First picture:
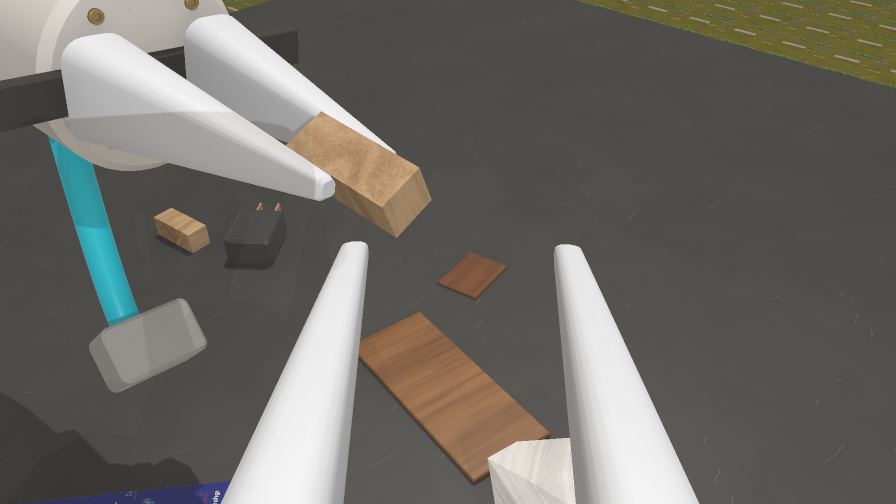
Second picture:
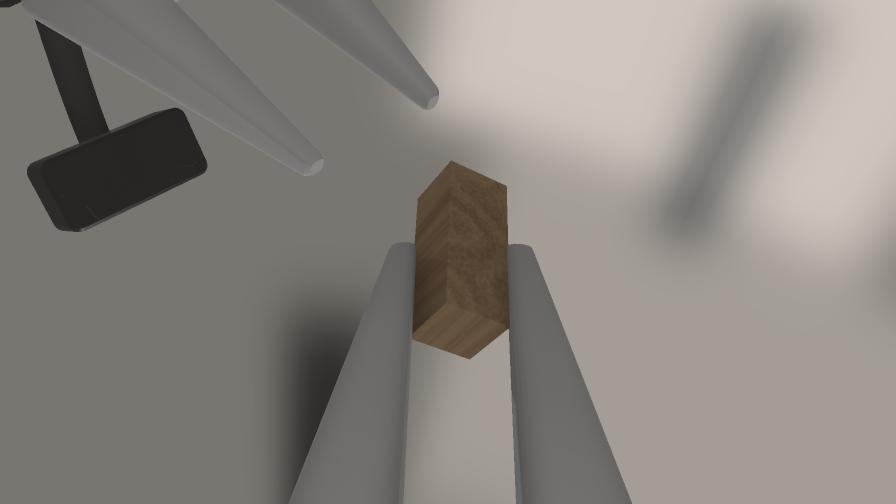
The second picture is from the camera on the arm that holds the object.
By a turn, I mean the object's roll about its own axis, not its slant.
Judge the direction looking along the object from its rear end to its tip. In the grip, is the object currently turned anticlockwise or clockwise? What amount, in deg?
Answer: 31° clockwise
